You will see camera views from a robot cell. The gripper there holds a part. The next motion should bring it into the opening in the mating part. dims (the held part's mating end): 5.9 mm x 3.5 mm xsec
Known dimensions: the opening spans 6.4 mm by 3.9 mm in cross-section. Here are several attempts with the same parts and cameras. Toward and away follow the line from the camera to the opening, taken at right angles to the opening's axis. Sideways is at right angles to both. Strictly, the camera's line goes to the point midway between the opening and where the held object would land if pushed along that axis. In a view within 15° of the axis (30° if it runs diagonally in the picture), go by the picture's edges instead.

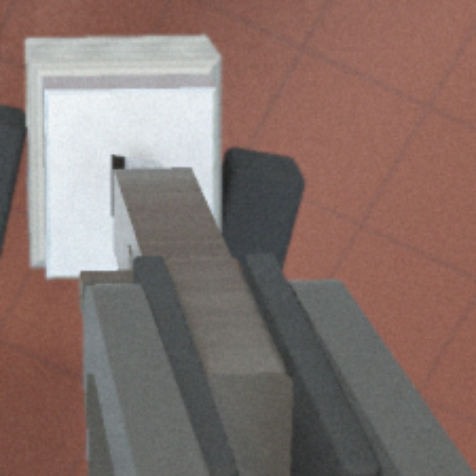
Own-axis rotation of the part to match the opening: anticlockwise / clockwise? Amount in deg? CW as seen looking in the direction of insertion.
0.0 degrees

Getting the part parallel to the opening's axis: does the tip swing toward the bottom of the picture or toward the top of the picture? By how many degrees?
Down, 6.9 degrees

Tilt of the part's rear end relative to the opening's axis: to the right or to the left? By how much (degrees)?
Right, 3.1 degrees

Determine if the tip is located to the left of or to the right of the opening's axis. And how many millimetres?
Right, 1 mm

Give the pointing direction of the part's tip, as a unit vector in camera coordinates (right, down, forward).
[0.03, -0.28, 0.96]

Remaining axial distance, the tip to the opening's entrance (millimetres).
Unclear from nearly end-on: probably 0 to 6 mm. A side view would settle it.

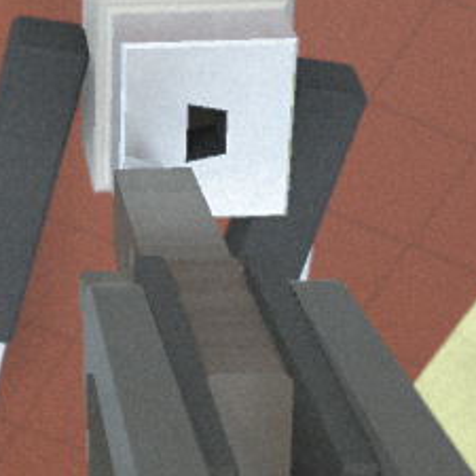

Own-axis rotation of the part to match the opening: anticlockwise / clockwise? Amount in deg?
0.0 degrees

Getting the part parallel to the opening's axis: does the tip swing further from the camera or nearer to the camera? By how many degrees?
Nearer, 6.4 degrees

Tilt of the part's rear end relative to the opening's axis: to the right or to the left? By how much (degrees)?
Right, 1.9 degrees

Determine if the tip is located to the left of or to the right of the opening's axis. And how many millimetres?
Left, 7 mm

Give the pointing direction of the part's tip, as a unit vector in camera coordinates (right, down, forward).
[0.03, -0.28, 0.96]

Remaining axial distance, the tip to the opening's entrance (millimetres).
2 mm

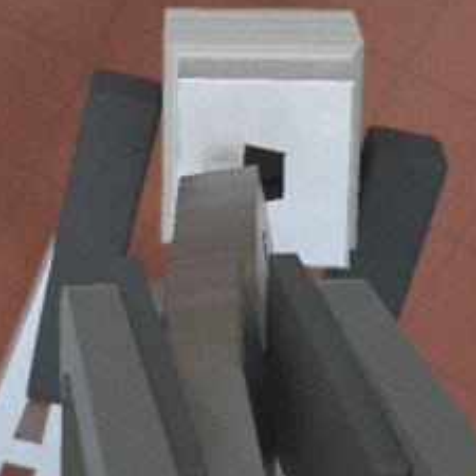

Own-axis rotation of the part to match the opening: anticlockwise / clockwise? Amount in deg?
Clockwise, 11.8 degrees

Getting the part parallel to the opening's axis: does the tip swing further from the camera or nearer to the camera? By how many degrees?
Further, 1.0 degrees

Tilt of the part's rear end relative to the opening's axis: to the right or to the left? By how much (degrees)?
Left, 2.0 degrees

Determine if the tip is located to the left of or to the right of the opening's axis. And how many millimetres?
Left, 4 mm

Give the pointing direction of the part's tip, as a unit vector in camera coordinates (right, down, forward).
[0.22, -0.28, 0.94]

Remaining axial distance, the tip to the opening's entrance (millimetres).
1 mm
